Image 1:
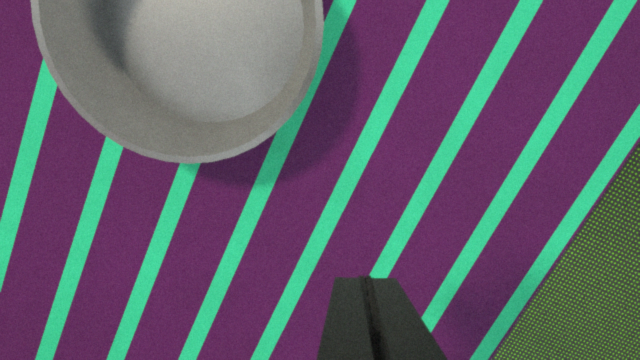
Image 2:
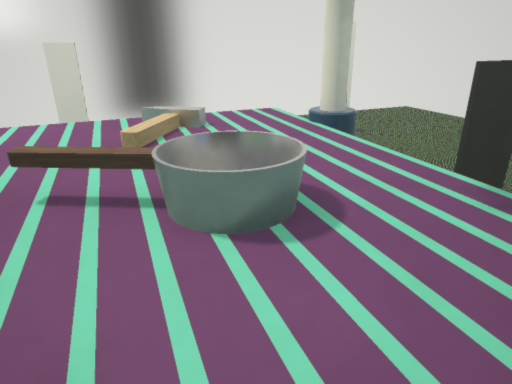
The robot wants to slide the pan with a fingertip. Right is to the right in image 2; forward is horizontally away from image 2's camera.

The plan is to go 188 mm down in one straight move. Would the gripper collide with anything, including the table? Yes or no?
Yes
